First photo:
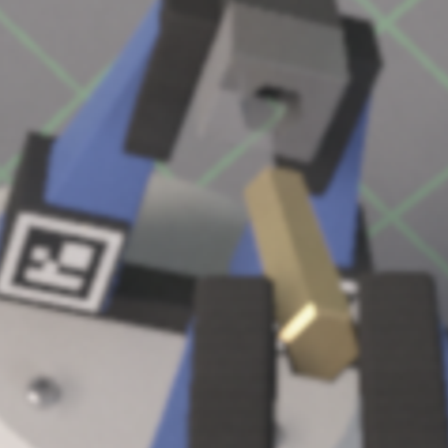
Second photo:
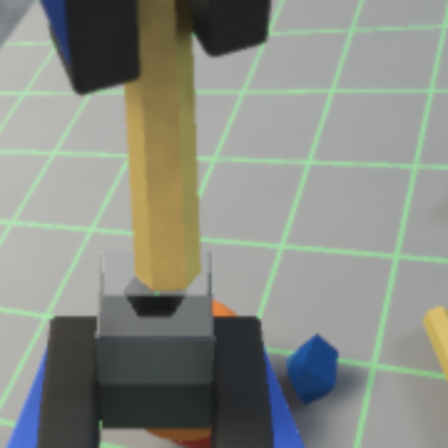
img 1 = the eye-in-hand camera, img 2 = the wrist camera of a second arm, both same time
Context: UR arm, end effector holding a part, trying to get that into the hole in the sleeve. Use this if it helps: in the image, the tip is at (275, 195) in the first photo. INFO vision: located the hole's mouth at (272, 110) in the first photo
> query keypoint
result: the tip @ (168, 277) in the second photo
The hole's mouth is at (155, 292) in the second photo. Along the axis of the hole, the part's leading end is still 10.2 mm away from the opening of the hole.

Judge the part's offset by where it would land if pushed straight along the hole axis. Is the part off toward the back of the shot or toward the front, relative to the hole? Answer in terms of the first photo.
Toward the back
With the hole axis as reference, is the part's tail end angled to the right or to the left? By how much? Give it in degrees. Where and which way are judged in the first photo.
6° right
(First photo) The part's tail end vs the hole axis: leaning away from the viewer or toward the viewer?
Toward
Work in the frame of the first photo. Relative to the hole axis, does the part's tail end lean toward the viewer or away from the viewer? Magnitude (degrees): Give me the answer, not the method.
22° toward
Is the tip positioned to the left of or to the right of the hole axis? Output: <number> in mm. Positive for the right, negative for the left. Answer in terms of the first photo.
0
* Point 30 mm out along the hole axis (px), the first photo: (283, 288)
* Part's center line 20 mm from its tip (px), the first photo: (297, 263)
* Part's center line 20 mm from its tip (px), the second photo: (161, 133)
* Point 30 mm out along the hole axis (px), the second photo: (155, 140)
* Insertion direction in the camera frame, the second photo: [0.00, 0.79, 0.62]
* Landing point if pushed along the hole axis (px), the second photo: (167, 323)
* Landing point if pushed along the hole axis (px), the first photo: (272, 141)
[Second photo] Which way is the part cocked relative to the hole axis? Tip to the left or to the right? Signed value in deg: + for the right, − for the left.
3
